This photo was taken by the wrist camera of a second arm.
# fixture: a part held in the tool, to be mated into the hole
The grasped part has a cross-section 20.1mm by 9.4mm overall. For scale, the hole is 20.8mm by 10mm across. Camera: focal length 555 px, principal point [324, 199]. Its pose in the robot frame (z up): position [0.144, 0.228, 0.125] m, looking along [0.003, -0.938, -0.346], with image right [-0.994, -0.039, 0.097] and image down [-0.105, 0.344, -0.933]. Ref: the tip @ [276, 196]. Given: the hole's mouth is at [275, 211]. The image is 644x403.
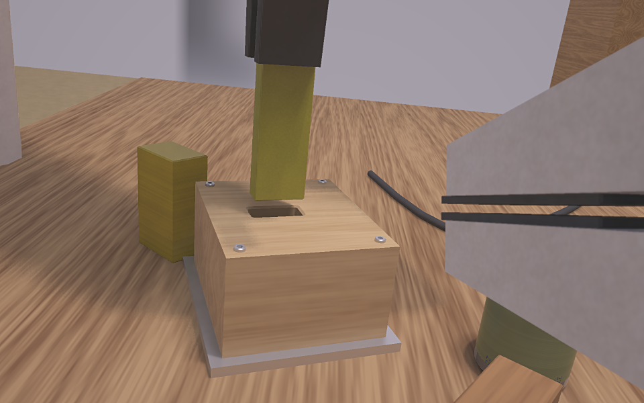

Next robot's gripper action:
It's lined up and straight, so guide it straight in.

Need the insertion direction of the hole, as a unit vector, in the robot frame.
[0.00, 0.00, -1.00]

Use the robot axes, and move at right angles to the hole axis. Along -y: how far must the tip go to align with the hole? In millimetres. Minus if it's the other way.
-0.2

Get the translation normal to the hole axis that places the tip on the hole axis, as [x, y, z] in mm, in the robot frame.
[0.0, 0.2, 0.0]
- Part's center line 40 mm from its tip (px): [283, 94]
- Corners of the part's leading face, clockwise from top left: [249, 192], [297, 191], [304, 199], [254, 201]
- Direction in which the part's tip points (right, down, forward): [-0.09, 0.94, 0.34]
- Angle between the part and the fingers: 1°
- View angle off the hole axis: 68°
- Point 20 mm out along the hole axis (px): [279, 163]
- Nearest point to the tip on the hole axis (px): [276, 196]
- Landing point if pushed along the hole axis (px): [275, 210]
